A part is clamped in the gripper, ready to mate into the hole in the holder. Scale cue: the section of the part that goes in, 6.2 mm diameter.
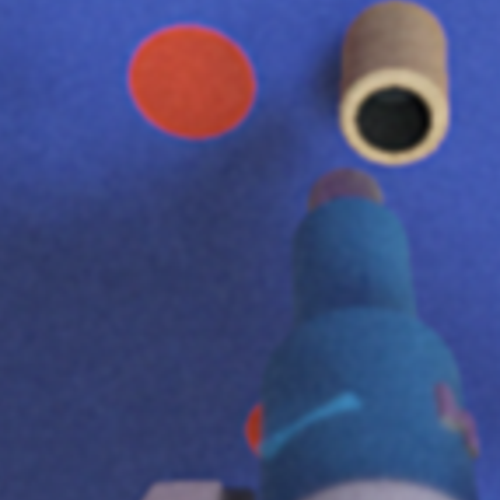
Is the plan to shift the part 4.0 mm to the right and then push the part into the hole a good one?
Not yet. Swing the part's tail end 3° to the left and 6° away from the viewer, pivoting on its leading end. Then make that move, and slide it straight in.
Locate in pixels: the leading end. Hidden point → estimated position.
(345, 195)
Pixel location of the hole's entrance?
(394, 120)
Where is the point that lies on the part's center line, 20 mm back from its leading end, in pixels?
(355, 325)
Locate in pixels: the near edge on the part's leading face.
(345, 167)
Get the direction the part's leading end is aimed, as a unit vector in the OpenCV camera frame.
[-0.04, -0.64, 0.76]
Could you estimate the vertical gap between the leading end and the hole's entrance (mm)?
11.4
